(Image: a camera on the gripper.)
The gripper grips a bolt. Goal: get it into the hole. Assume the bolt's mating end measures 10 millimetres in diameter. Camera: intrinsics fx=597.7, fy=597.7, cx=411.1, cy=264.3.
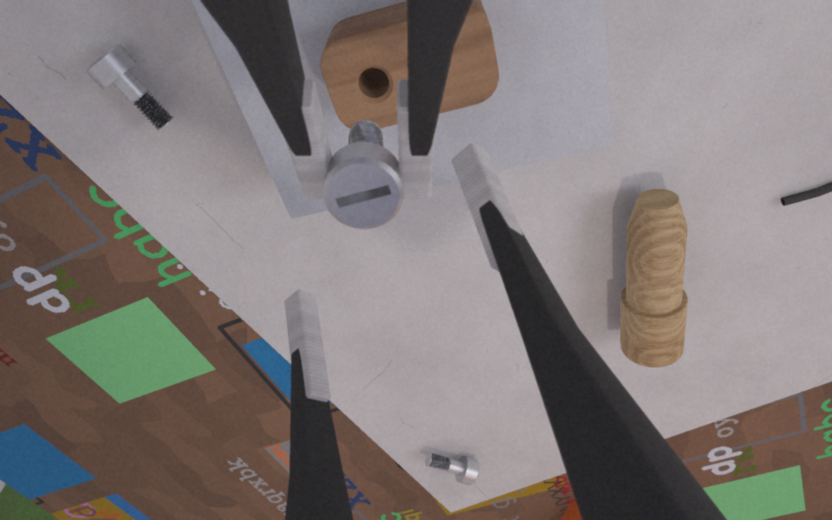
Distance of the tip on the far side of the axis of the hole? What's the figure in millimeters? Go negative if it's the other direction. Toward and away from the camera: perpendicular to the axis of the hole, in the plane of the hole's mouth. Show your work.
Tip at [366, 136], hole at [373, 84]
Gap along the axis ≈ 41.2 mm
Pushed straight in, it lands at [373, 84]
Its miss has a component of 0.0 px away from the camera
Scale that way ≈ 2.87 px/mm
Offset = 0.0 / 2.87 = 0.0 mm
So: 0.0
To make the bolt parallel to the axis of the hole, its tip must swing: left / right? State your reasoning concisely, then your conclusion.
Tip at [366, 136]
30 mm back along its center line: [363, 183]
If it were straight, that would be at [358, 188]
The difference has a component of 4.4 px right
At about 4.12 px/mm, that's 4.4 / 4.12 = 1.1 mm
Its back end leans asin(1.1 / 30) = 2° that way, so its tip points left
So: Right
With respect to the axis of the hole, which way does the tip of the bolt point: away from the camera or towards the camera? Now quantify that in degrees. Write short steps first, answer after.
If it were straight, the bolt would be seen about 25° from end-on
It's seen about 22° from end-on
Its back end leans 25 - 22 = 3° towards the camera, so its tip points away from the camera
So: Away, 3 deg
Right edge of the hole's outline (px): [388, 87]
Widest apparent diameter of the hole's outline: 31 px
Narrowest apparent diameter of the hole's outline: 30 px
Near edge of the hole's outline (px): [375, 69]
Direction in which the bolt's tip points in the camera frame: [-0.04, -0.56, 0.83]
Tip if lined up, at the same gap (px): [366, 136]
